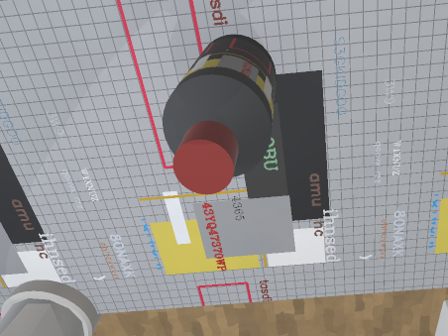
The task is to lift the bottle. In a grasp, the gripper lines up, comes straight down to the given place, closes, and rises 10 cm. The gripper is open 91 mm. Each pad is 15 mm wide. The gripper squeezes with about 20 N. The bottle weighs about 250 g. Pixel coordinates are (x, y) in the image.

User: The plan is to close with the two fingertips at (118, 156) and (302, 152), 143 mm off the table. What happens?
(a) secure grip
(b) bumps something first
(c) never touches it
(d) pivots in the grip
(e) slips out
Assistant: a
